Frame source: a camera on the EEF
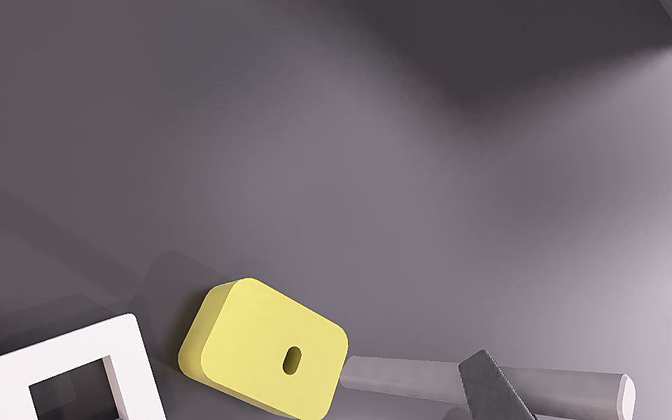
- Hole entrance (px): (292,360)
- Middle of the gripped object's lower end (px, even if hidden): (348,371)
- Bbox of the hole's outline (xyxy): [282, 346, 301, 374]
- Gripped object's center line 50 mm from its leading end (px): (464,383)
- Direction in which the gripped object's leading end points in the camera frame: [-0.65, 0.18, 0.74]
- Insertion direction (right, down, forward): [-0.58, 0.22, 0.78]
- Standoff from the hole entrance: 43.4 mm
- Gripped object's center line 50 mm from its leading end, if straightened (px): (454,378)
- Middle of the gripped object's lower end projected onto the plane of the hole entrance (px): (289,367)

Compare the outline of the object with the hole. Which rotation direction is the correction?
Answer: Counterclockwise

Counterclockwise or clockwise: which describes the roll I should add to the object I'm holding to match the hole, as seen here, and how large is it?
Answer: Counterclockwise, 18°.

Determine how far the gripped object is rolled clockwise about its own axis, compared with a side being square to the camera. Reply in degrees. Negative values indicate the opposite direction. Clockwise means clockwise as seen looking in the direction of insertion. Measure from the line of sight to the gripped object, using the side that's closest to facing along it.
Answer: 35

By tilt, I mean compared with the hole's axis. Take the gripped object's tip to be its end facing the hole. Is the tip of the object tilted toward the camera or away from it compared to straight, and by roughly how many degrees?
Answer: Toward the camera, 5°

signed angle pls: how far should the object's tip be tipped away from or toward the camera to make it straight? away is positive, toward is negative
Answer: +5°

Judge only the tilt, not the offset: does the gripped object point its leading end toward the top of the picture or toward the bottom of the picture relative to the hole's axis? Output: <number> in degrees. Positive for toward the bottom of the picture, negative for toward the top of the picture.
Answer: -1

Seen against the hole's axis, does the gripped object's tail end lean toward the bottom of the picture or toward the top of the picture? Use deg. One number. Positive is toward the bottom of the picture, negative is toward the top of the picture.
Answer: 1

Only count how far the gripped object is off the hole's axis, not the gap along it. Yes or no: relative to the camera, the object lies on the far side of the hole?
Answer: No

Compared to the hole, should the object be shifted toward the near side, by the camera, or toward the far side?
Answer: Toward the far side, 1.1 mm.

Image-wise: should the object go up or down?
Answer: Up

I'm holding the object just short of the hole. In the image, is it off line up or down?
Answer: down
